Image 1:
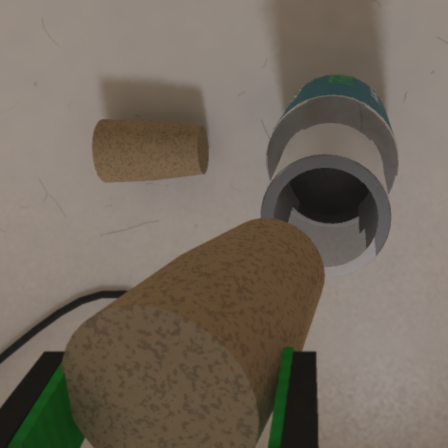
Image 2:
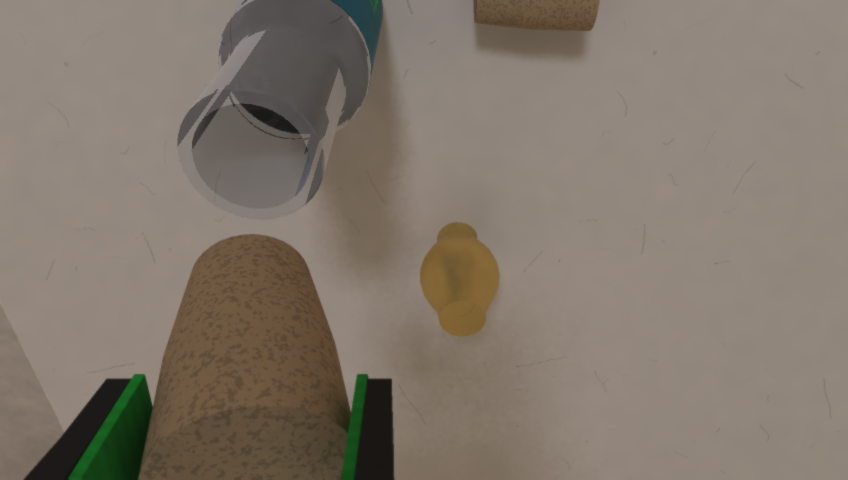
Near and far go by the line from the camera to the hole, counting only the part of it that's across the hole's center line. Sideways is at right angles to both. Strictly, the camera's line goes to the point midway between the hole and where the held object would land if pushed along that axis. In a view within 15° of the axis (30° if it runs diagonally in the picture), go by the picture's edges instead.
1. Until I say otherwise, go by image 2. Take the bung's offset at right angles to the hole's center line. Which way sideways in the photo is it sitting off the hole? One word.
right
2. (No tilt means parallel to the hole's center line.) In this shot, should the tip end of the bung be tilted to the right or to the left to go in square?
It should be tilted to the right.
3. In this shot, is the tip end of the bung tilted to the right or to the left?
It's tilted to the left.
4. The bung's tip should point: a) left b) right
b
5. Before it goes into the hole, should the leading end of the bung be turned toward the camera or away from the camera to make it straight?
toward
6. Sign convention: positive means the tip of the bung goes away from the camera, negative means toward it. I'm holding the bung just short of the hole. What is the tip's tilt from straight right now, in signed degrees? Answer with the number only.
6
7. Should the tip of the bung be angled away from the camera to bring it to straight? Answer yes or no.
no
